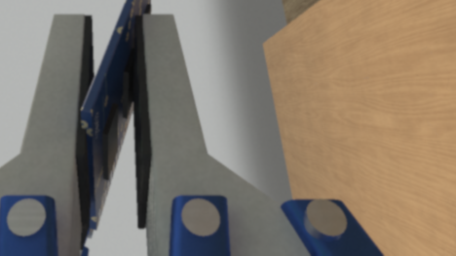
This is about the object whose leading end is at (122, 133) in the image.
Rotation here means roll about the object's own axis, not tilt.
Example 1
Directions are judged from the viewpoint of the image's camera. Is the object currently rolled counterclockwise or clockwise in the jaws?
Clockwise
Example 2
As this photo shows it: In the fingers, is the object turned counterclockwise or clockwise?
Clockwise
